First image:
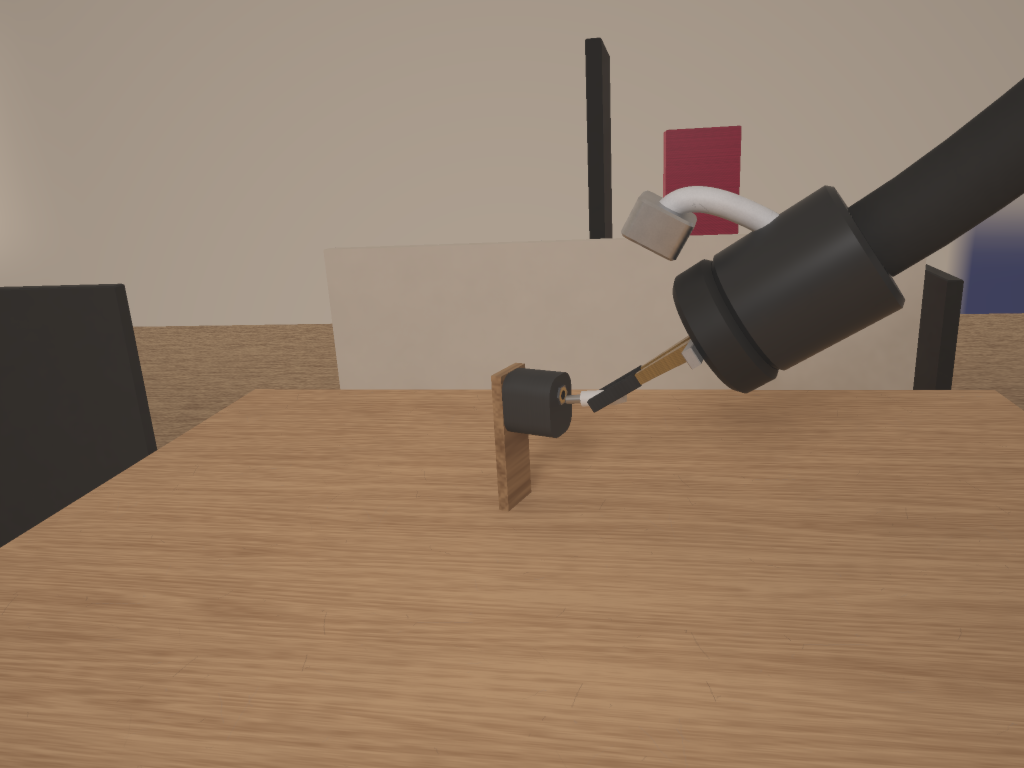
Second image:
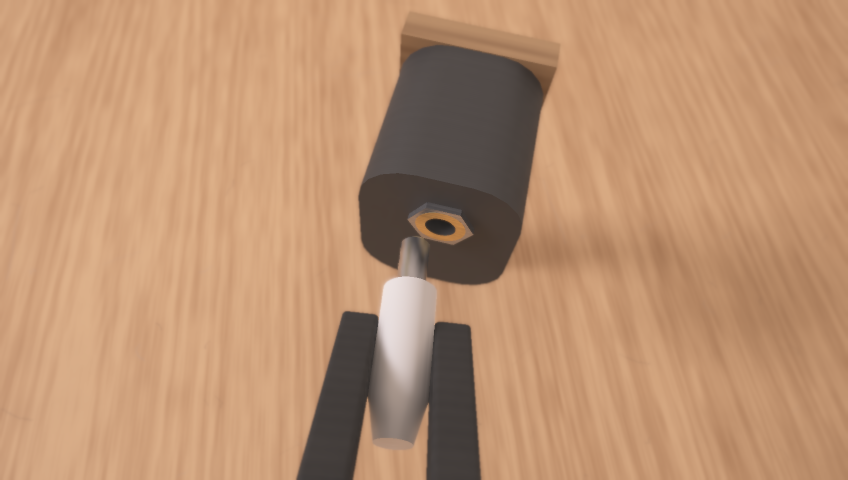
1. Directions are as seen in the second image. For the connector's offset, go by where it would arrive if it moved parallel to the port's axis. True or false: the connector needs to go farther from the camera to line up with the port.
False
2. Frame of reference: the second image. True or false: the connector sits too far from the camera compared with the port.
True
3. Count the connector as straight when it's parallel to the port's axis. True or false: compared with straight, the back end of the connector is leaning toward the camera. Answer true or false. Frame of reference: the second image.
true
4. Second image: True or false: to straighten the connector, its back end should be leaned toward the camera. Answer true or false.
false
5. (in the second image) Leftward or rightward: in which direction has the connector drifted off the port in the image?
Leftward
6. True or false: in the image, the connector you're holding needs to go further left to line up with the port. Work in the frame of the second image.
False
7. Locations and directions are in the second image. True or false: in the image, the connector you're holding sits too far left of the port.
True
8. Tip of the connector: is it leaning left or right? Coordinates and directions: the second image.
Left.
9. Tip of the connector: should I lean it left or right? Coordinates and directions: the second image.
Right.
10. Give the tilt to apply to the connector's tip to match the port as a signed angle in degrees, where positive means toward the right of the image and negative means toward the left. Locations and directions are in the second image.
+7°
